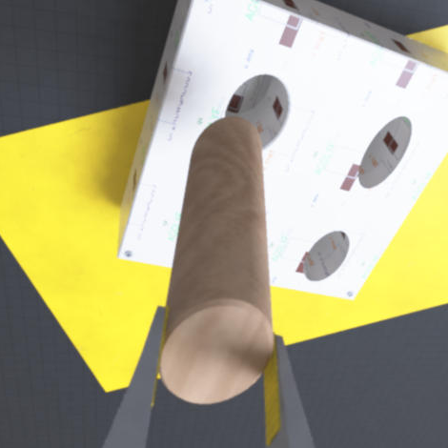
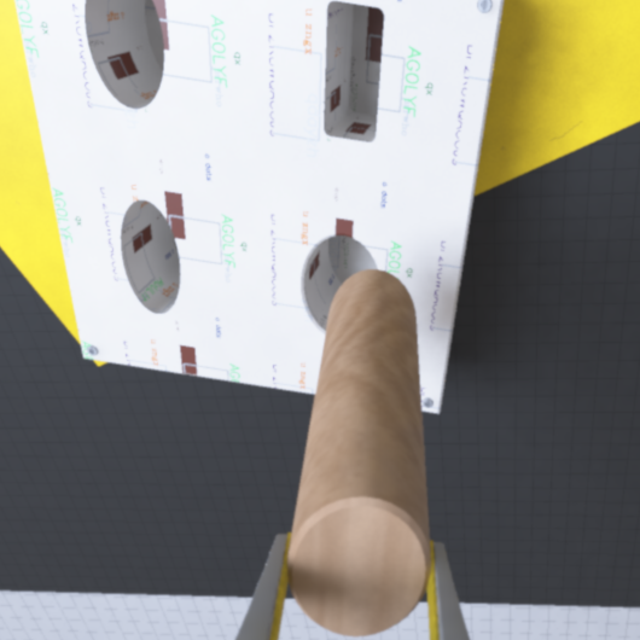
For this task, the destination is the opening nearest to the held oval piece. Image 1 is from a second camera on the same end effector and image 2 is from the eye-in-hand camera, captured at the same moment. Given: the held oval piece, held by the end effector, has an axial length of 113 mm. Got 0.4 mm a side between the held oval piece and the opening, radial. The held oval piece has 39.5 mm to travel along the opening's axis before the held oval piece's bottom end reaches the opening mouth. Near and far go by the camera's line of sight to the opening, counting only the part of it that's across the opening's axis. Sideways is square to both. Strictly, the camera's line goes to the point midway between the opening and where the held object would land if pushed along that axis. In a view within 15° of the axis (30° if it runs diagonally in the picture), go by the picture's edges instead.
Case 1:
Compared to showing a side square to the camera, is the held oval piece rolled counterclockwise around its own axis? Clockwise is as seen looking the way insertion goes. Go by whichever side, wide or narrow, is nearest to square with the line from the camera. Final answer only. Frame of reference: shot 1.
No
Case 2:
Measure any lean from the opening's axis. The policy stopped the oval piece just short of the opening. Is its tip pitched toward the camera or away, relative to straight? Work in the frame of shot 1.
Its tip is pitched away from the camera.
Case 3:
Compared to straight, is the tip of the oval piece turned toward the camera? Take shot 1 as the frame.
No
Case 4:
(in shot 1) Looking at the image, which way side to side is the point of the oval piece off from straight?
Right
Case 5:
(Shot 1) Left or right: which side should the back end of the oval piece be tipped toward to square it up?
Right
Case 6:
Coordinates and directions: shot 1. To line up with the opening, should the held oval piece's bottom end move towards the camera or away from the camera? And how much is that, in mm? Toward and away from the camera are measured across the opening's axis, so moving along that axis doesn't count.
Away, 4.4 mm
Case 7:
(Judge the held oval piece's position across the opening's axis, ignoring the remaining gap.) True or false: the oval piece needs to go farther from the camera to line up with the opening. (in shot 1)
True
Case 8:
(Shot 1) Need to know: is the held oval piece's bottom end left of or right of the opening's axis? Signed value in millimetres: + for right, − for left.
-18.7
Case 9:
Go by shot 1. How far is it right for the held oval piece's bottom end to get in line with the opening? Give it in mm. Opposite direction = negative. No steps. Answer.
18.7
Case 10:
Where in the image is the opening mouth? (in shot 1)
[256, 115]
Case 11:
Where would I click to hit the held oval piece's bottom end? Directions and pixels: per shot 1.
[225, 158]
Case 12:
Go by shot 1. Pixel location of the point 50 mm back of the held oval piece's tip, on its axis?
[222, 224]
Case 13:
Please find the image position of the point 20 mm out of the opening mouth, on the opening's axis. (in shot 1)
[262, 135]
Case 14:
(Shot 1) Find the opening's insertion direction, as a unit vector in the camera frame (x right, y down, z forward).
[-0.18, -0.63, 0.76]
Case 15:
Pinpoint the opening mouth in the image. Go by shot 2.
[341, 289]
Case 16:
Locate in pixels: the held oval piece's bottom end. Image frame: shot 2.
[372, 325]
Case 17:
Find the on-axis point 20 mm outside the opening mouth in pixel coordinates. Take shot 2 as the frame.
[330, 311]
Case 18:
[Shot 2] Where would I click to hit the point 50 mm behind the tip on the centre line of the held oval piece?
[368, 407]
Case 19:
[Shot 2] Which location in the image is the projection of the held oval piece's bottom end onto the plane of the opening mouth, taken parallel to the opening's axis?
[389, 280]
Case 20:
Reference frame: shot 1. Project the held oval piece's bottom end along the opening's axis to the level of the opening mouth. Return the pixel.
[217, 117]
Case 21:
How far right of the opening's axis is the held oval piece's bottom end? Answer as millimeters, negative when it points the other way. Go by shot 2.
15.1
